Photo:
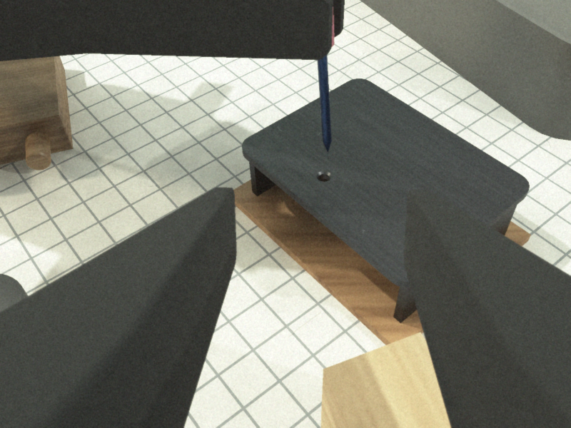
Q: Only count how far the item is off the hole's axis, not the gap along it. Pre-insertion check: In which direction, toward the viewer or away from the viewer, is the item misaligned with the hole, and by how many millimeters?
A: Toward the viewer, 1.3 mm
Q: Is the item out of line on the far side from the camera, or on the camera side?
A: On the camera side, 1.3 mm.
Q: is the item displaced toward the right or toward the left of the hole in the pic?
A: toward the right
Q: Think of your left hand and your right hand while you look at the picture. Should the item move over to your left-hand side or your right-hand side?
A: It should move over to the left-hand side.
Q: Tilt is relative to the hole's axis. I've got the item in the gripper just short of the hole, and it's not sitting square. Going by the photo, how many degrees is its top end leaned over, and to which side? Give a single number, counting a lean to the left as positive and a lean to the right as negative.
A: 4°
